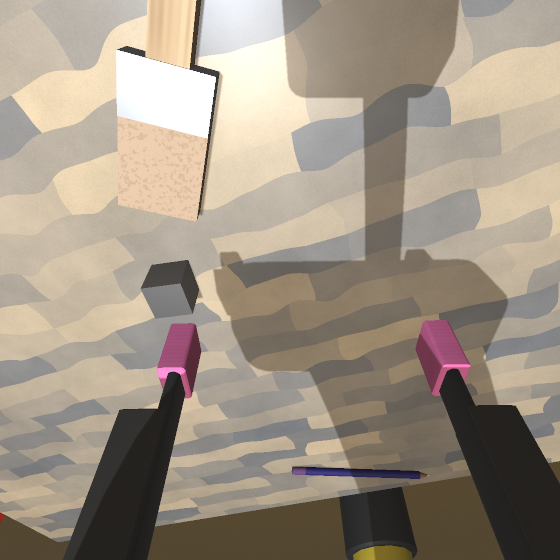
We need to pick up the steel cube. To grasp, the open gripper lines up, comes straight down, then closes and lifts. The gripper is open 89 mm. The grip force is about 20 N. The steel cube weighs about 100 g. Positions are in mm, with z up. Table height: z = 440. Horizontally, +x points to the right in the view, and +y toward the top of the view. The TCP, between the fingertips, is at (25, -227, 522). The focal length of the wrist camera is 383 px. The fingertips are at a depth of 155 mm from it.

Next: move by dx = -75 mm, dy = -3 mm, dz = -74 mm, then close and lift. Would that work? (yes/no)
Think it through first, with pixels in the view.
Open fingertips: (88, 246) and (245, 244)
Their height above the table: 9 mm
Way in: clear.
Between the pads: nothing. They close 9 mm to the side of it.
Answer: no
